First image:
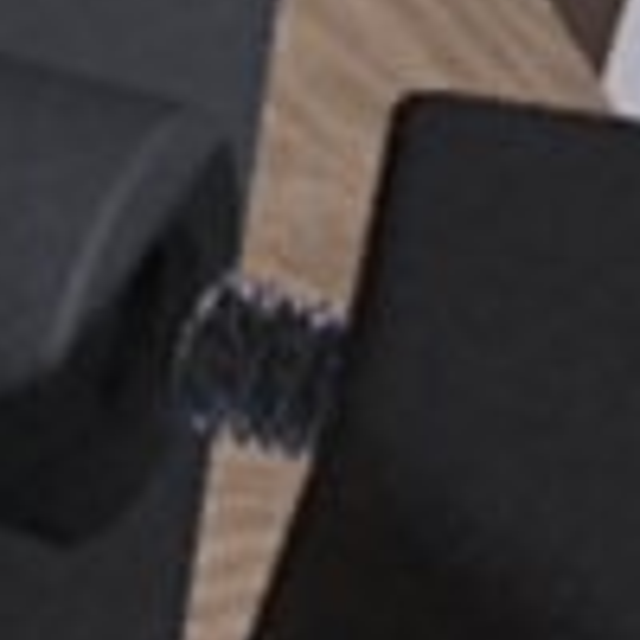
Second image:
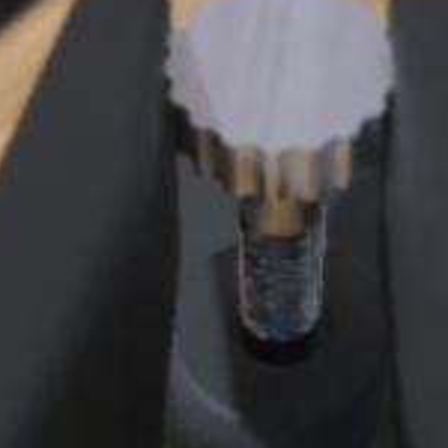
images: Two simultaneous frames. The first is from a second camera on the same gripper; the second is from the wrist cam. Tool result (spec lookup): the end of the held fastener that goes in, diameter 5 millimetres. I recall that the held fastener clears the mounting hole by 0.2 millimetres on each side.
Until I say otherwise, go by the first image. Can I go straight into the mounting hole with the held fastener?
Yes. It's lined up and straight, so guide it straight in.
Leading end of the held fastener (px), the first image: (202, 347)
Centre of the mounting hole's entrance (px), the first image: (149, 330)
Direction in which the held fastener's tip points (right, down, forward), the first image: [-0.95, -0.26, 0.16]
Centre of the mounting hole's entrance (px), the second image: (280, 322)
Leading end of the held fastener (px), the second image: (280, 308)
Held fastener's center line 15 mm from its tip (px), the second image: (281, 154)
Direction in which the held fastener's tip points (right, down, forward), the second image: [0.00, 0.73, 0.68]
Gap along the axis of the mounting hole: 2 mm
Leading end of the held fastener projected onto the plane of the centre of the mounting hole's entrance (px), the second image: (280, 323)
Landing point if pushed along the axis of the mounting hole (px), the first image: (148, 331)
